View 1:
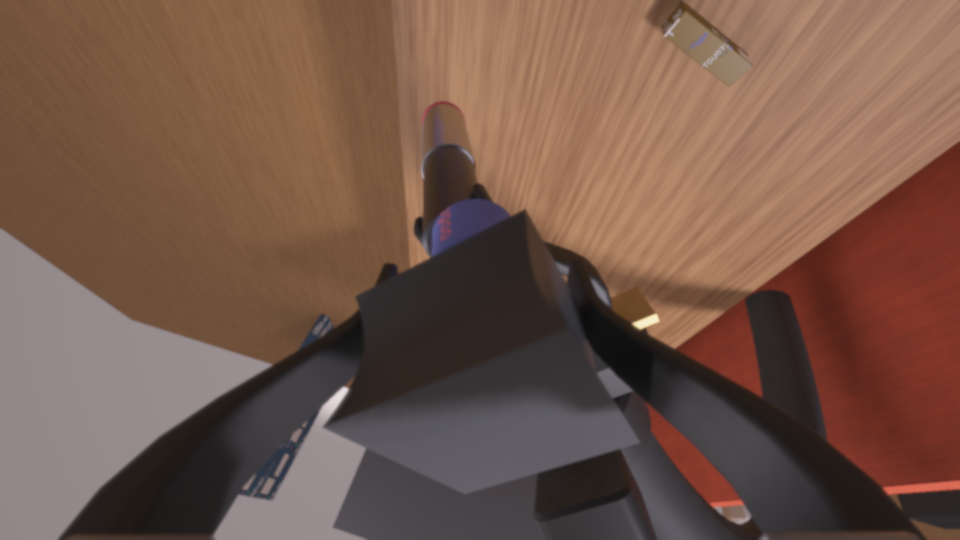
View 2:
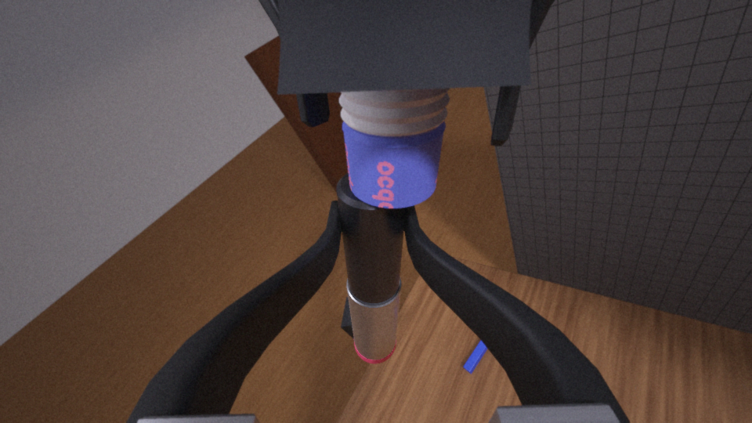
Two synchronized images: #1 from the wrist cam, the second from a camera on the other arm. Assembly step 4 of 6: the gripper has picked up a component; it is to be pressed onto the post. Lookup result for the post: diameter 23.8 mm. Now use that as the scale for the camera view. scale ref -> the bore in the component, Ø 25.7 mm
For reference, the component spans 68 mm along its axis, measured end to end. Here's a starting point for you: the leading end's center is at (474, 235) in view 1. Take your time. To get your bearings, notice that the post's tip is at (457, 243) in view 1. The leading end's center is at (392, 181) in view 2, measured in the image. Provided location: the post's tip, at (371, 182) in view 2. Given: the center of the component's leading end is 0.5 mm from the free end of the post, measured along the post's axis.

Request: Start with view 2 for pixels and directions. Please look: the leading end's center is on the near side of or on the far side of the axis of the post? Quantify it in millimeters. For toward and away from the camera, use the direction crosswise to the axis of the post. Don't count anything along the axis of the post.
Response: far side, 0.2 mm
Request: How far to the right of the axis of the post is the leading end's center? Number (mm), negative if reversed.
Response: +6.8
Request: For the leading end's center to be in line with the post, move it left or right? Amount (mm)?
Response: left, 6.8 mm
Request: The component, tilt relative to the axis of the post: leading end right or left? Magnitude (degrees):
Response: right, 1°
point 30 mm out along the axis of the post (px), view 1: (464, 306)
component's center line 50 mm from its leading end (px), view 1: (491, 359)
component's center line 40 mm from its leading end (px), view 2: (394, 39)
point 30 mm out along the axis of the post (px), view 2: (369, 87)
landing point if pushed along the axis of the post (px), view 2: (392, 182)
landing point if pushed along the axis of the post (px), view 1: (474, 234)
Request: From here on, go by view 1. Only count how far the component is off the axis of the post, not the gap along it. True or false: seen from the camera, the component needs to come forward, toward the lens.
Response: False
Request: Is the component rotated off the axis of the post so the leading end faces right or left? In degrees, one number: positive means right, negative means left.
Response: +1
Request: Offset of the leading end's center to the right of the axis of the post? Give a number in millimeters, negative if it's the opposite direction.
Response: +6.3
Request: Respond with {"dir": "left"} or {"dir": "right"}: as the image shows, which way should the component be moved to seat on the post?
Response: {"dir": "left"}
